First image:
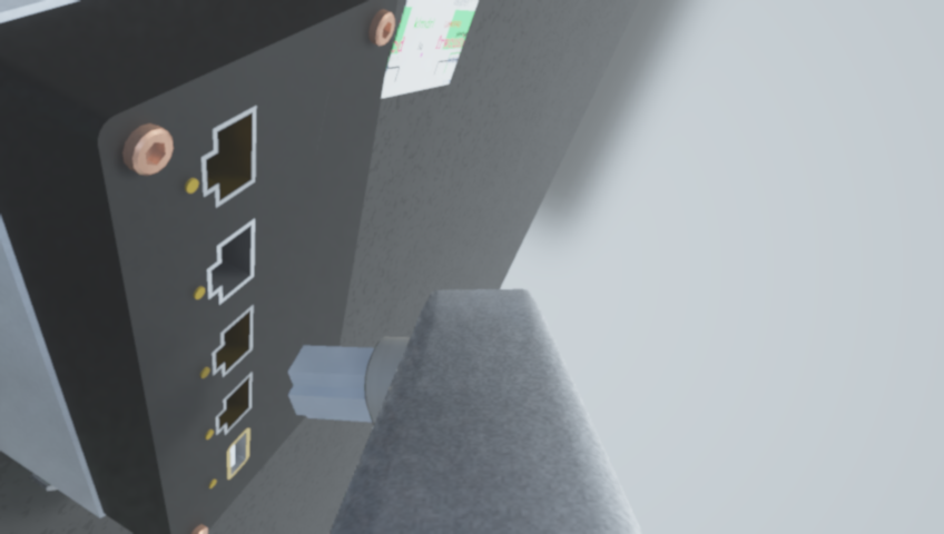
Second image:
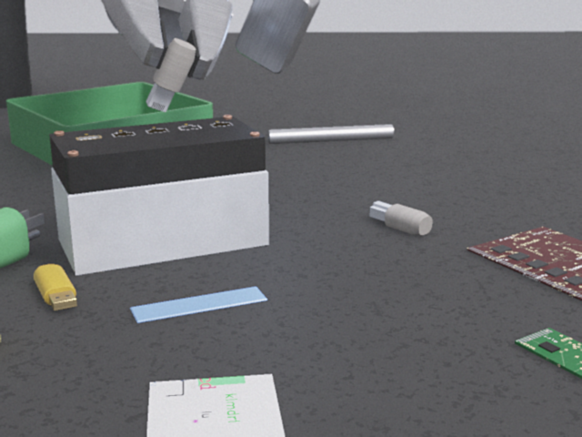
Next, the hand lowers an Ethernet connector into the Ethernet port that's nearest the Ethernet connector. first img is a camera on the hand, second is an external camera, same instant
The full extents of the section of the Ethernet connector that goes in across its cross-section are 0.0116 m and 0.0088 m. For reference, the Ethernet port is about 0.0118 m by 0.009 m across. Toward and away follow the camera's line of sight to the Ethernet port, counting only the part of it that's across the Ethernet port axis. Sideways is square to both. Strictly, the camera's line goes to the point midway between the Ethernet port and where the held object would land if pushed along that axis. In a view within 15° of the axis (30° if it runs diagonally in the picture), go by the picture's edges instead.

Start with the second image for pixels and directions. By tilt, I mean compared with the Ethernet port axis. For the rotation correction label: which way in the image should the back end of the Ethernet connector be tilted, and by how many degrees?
Left, 26°

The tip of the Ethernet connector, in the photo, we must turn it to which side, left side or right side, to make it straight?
right

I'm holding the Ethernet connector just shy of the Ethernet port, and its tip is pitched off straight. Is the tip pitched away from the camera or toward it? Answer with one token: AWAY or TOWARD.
AWAY

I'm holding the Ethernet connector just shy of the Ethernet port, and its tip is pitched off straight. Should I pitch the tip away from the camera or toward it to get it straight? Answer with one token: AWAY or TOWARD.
TOWARD
